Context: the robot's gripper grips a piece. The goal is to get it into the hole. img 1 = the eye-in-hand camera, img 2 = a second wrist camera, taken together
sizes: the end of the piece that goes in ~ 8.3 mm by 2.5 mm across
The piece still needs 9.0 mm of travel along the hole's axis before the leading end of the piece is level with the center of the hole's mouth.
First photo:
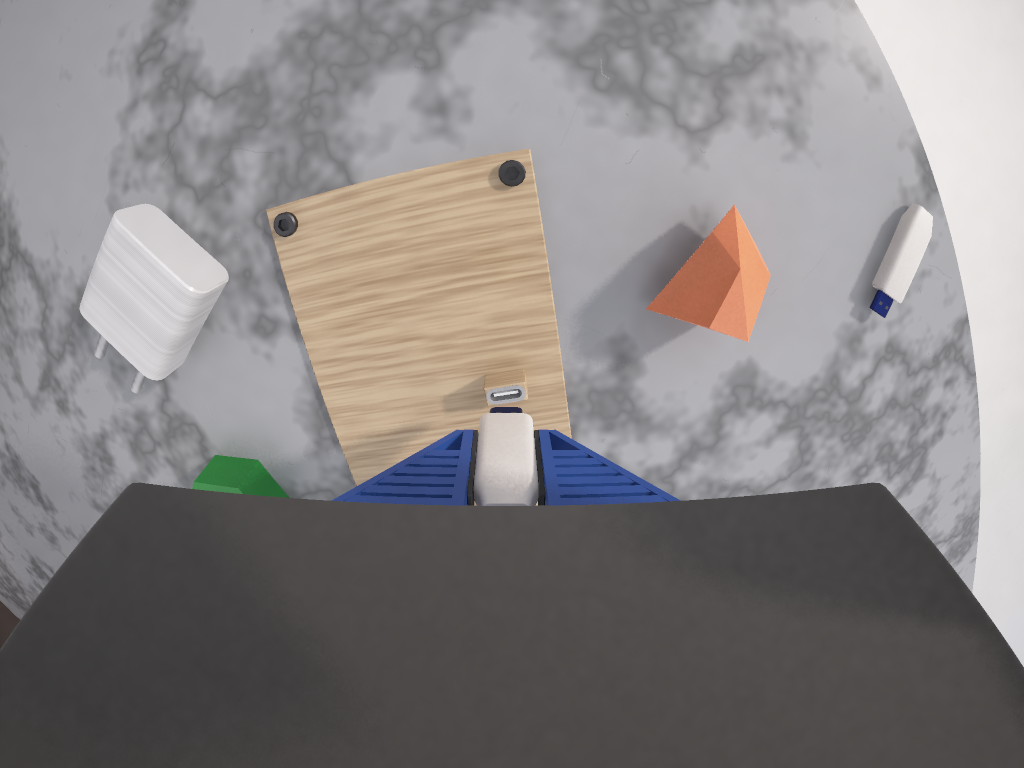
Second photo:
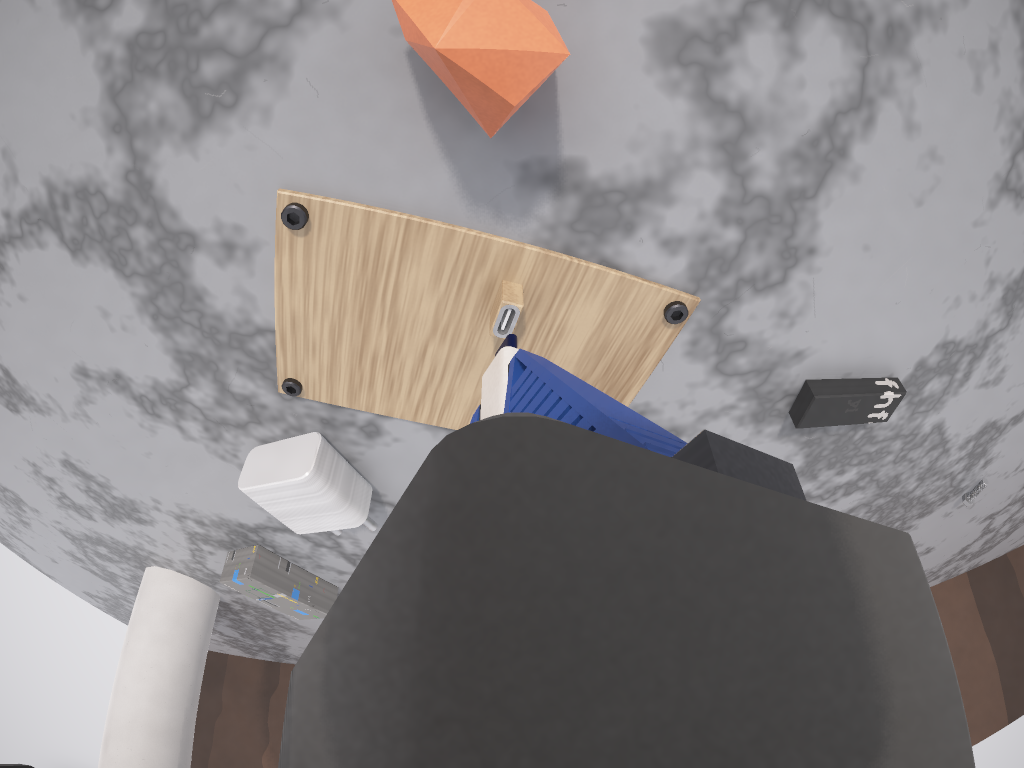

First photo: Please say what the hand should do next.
Twist the piece 9.6° counterclockwise, as seen from its rear end. Then slide it straight in.
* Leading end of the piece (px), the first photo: (506, 411)
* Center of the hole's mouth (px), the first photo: (505, 394)
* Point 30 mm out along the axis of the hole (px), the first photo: (505, 458)
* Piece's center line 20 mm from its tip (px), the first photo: (506, 456)
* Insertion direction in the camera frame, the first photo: [0.00, -0.44, 0.90]
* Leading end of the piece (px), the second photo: (506, 345)
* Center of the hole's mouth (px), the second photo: (506, 321)
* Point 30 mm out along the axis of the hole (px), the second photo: (506, 415)
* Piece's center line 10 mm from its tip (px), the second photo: (506, 376)
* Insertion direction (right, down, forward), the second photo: [0.00, -0.72, 0.70]
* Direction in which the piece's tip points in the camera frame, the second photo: [0.00, -0.72, 0.70]
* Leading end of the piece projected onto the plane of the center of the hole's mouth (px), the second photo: (506, 321)
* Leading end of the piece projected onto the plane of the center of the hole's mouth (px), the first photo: (506, 394)
